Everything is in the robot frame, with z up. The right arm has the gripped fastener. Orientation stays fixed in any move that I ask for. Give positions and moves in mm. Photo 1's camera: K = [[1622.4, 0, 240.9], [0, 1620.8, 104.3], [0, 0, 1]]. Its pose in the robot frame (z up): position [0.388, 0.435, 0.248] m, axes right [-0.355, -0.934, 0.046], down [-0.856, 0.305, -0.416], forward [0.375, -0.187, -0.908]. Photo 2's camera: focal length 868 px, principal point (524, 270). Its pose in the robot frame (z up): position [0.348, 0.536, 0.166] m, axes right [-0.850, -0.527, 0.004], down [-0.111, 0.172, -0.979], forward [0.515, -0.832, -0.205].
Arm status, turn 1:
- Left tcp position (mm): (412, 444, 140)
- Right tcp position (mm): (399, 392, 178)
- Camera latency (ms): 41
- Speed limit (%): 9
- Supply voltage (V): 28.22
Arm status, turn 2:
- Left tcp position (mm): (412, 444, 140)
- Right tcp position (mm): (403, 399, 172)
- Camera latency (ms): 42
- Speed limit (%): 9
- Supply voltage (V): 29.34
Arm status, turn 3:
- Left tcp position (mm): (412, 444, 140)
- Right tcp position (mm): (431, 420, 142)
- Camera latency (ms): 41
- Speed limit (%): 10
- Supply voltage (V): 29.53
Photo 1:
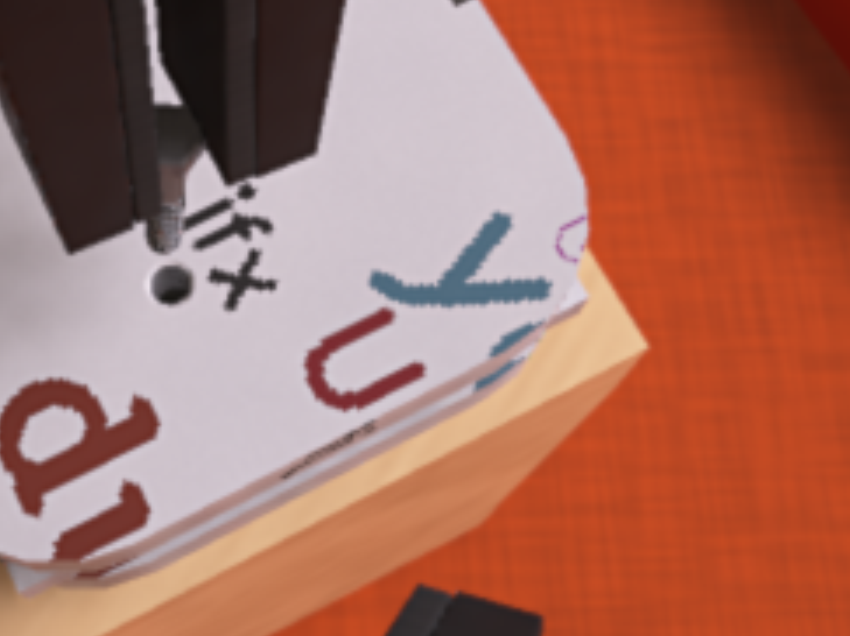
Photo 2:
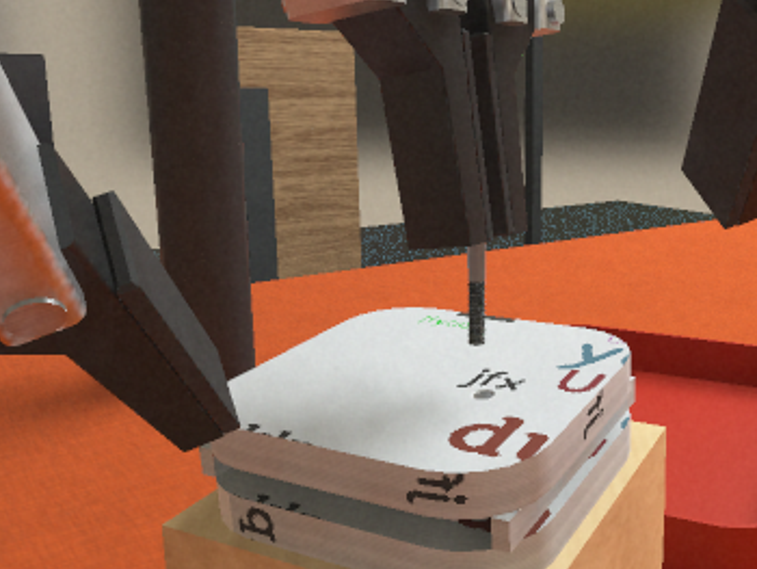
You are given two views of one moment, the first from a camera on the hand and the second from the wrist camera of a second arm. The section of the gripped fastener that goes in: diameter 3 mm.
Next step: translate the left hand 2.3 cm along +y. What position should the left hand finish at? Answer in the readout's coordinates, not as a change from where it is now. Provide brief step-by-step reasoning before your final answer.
Now at (412, 444, 140)
Move by (0, 23, 0)
x: 412 + 0 = 412
y: 444 + 23 = 467
z: 140 + 0 = 140
So: (412, 467, 140)
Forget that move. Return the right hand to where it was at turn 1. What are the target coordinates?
(399, 392, 178)
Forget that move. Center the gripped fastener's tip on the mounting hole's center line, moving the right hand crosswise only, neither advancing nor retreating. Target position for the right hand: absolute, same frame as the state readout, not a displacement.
(430, 421, 142)
